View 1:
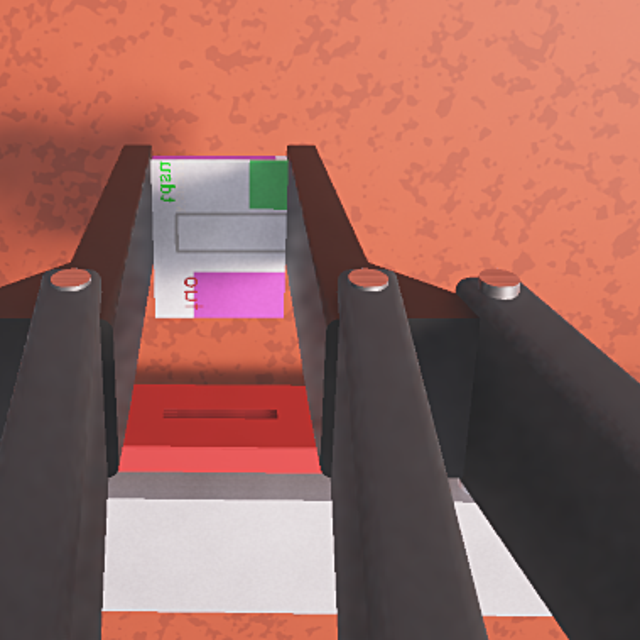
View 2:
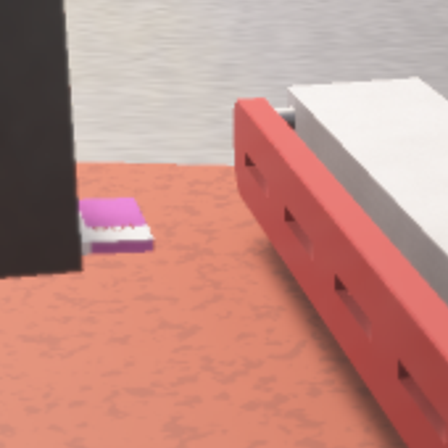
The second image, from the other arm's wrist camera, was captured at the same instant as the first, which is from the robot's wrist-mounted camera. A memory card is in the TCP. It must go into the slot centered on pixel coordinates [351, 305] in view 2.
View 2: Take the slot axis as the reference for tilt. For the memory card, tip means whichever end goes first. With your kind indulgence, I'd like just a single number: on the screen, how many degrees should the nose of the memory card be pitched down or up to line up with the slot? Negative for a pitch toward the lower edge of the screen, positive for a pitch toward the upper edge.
+2°
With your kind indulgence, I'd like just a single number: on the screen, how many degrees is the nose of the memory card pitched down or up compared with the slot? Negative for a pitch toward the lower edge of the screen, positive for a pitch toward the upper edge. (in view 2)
-2°
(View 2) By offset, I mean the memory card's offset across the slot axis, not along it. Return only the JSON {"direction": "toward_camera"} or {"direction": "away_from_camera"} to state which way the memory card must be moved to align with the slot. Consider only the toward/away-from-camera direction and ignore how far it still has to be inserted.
{"direction": "away_from_camera"}
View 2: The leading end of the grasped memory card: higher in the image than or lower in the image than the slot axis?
higher
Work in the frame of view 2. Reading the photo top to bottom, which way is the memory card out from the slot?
Toward the top
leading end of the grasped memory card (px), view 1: x=219, y=315
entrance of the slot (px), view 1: x=220, y=413
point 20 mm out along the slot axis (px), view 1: x=220, y=334
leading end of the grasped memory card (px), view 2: x=144, y=223
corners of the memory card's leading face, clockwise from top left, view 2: x=134, y=197, x=154, y=238, x=154, y=251, x=134, y=209
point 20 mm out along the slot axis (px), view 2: x=236, y=316
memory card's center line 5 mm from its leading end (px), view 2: x=113, y=225
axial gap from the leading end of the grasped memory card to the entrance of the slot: 34.7 mm
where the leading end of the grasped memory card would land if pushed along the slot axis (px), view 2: x=351, y=206
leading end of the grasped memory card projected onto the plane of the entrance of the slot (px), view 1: x=219, y=467
